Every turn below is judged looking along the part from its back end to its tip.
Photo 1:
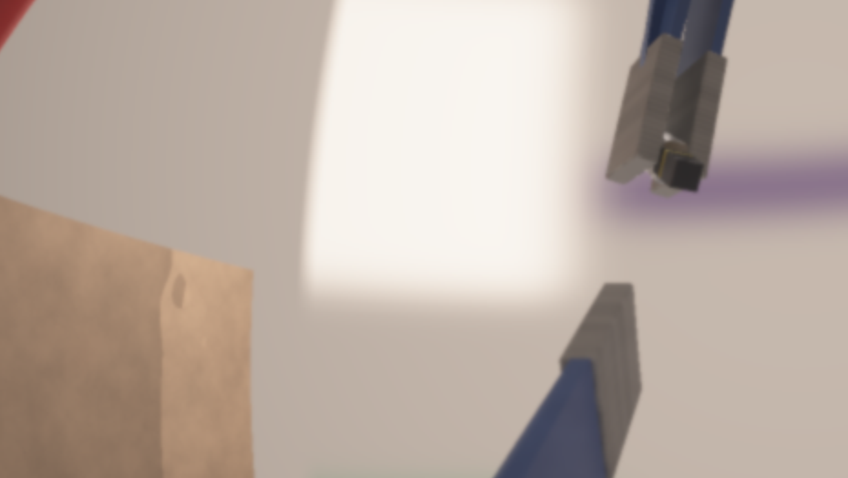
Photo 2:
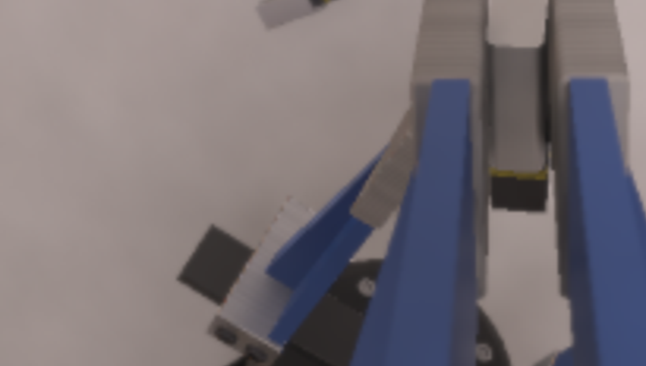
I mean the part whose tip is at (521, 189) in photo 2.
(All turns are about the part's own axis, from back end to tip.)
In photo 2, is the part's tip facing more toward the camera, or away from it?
Away

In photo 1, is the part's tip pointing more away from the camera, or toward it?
Toward
